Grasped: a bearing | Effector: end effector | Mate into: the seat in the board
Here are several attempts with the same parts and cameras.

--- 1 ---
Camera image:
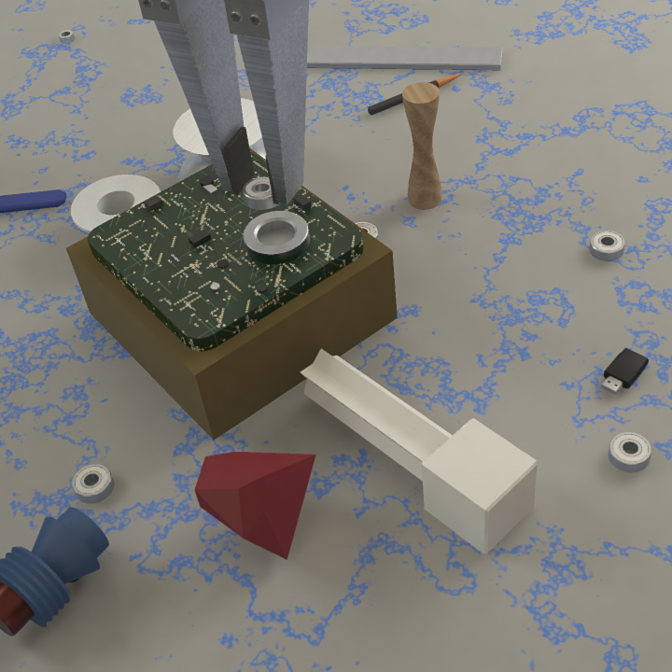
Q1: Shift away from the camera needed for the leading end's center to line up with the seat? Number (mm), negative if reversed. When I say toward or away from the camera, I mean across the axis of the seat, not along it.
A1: +4.2
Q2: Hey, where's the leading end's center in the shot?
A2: (263, 198)
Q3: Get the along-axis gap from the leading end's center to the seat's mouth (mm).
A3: 23.8 mm

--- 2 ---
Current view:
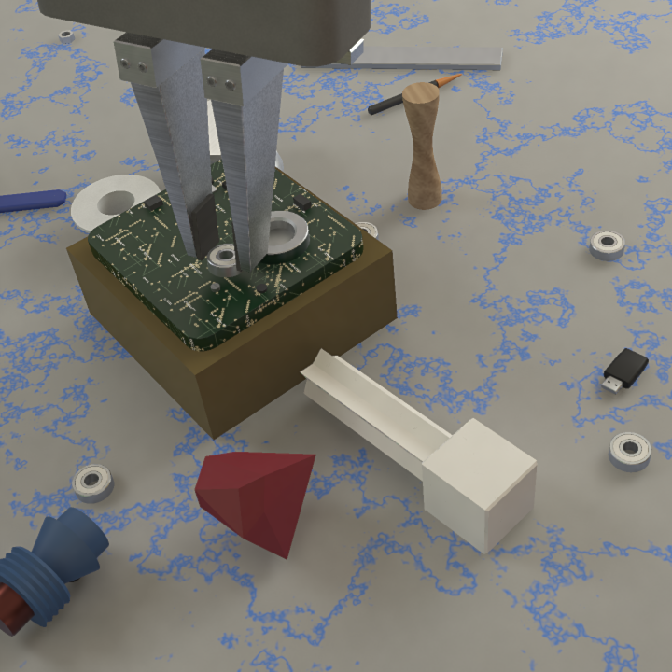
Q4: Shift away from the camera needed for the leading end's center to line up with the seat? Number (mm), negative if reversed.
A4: +18.7
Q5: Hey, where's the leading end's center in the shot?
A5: (227, 265)
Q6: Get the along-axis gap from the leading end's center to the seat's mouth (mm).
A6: 1.2 mm

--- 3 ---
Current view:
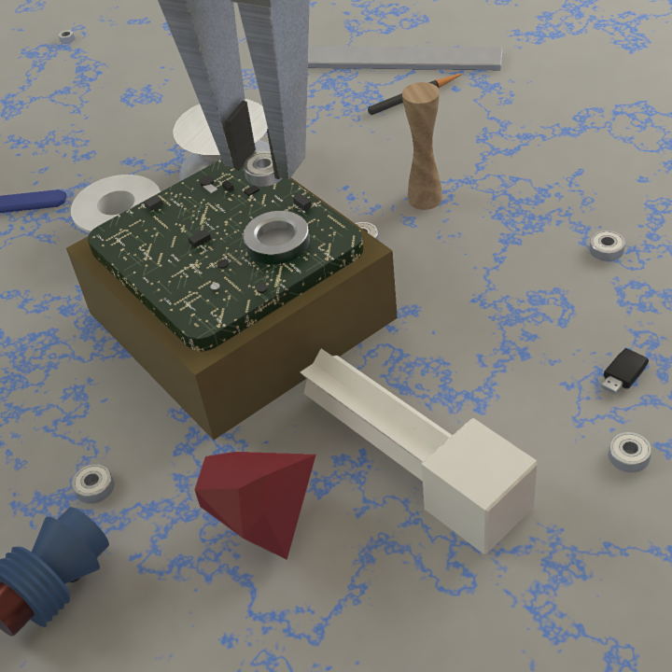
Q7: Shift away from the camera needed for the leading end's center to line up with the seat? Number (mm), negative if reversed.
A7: 0.0
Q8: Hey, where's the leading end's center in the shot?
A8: (265, 173)
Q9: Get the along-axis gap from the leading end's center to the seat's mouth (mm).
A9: 34.1 mm

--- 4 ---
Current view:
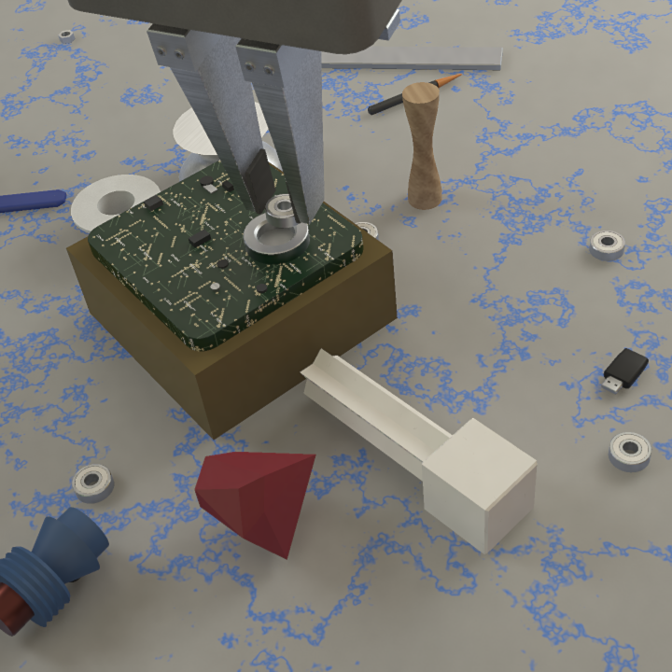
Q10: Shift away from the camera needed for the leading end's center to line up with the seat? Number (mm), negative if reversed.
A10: +3.5
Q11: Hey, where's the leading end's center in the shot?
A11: (285, 215)
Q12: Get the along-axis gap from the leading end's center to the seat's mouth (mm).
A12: 11.3 mm

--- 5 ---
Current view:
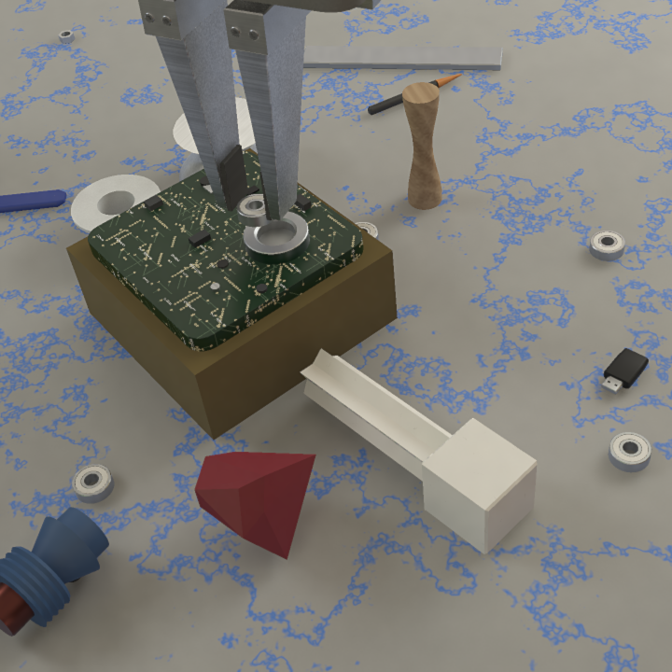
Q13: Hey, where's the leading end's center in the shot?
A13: (257, 215)
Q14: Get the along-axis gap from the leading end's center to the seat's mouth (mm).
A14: 11.3 mm

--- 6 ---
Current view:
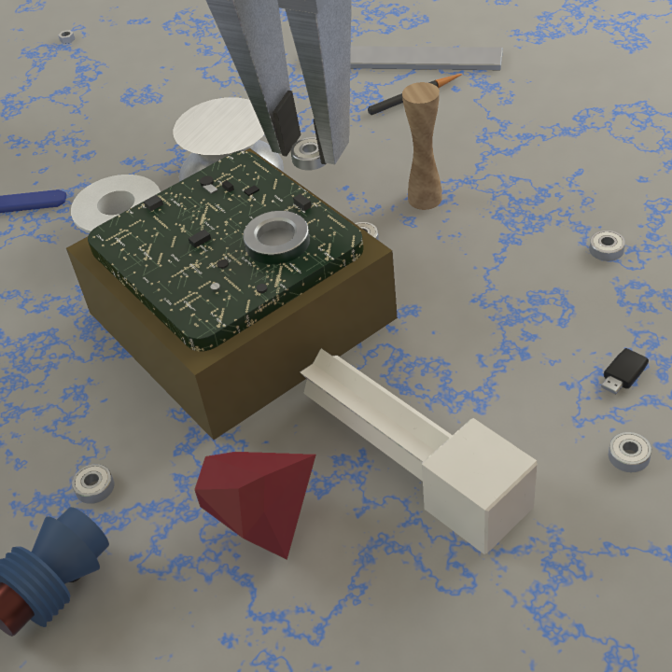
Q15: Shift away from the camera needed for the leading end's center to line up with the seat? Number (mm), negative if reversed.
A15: -22.1
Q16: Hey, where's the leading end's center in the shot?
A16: (310, 158)
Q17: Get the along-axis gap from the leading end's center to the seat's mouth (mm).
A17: 22.4 mm

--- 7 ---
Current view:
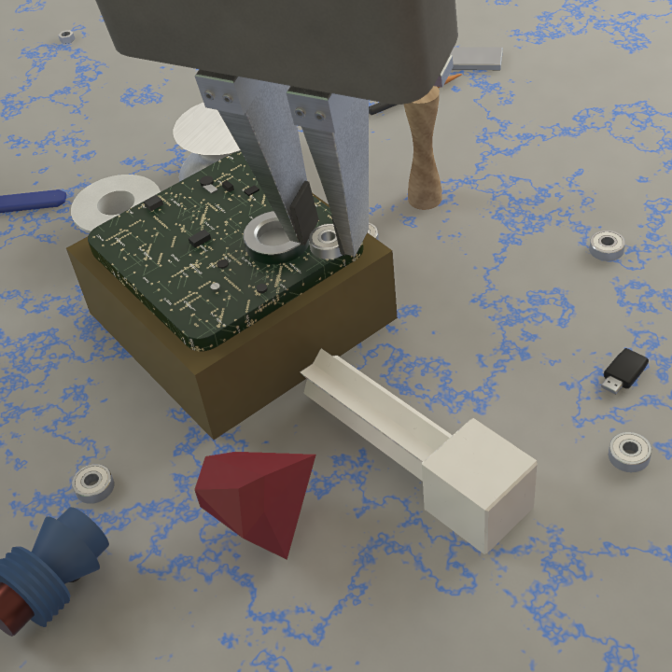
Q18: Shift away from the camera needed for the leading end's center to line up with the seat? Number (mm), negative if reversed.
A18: +17.5
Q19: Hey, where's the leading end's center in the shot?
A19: (329, 246)
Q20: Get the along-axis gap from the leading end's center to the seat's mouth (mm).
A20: 1.1 mm

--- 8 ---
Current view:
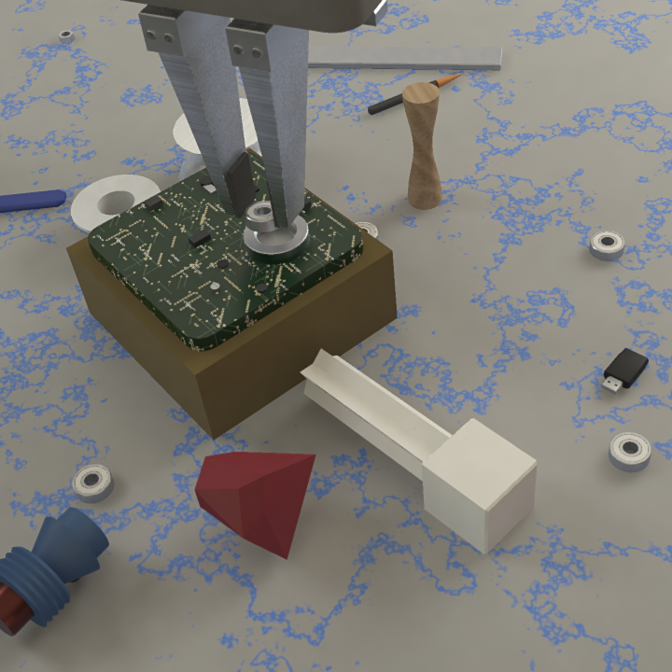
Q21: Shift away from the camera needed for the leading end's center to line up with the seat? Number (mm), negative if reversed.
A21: +3.3
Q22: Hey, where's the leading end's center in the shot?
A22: (264, 221)
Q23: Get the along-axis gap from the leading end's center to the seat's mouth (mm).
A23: 9.6 mm
